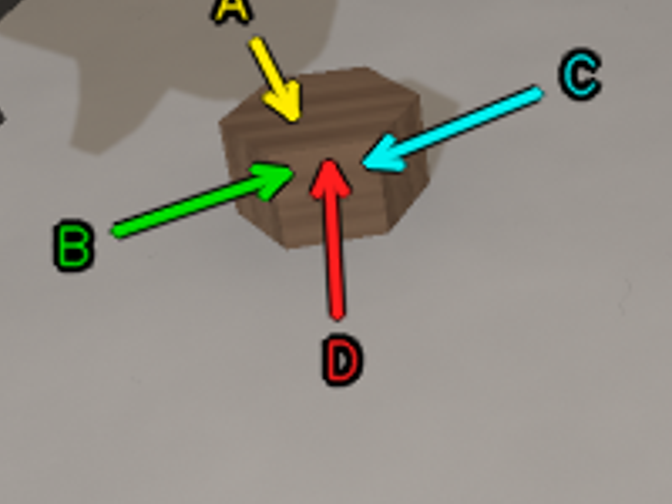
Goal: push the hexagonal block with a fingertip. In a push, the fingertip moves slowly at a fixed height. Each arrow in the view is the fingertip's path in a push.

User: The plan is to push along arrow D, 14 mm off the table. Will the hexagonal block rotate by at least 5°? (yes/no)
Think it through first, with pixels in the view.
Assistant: The push goes from [337, 314] to [328, 165].
In the view, it goes mostly up.
The center of mass is at [327, 153].
The push's line passes through the center of mass.
Pushing up, through the center of mass, slides it with almost no turn.
Answer: no
